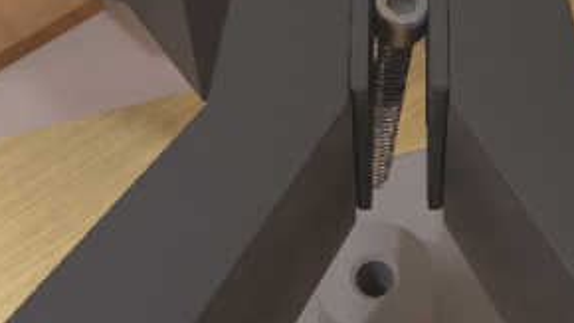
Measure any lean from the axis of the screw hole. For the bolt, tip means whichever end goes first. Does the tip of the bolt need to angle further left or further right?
Further right
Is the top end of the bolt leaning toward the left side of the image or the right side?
Right side
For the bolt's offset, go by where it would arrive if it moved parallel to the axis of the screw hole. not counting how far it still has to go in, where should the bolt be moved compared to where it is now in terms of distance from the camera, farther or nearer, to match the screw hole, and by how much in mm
nearer, 4 mm
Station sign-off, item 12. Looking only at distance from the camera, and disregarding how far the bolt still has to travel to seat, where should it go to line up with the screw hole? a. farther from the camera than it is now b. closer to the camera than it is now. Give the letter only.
b
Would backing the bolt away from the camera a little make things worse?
Yes
